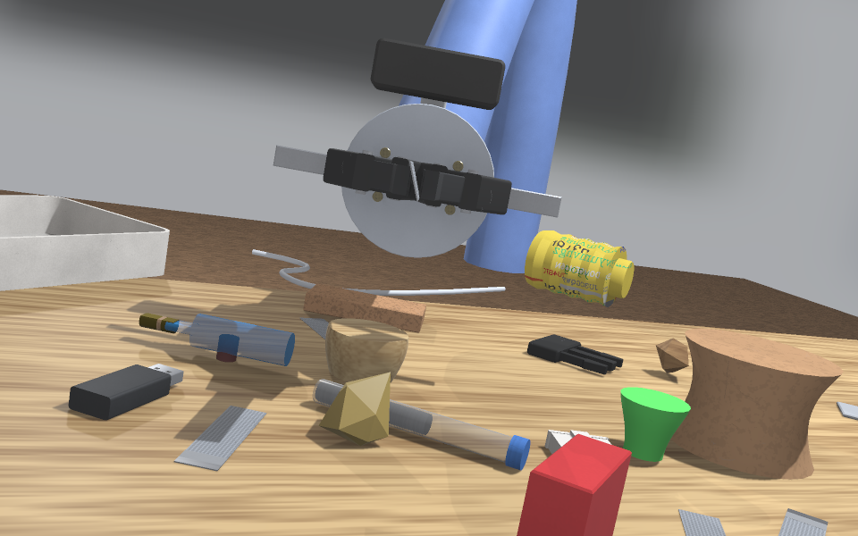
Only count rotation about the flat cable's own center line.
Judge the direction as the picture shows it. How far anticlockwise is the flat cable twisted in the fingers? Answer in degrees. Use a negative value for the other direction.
21

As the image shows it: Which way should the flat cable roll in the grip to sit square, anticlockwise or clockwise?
Clockwise

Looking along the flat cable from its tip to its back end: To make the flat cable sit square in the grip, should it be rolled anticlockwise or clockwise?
Clockwise

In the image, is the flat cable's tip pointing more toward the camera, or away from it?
Toward

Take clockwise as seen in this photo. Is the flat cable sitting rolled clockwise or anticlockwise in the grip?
Anticlockwise
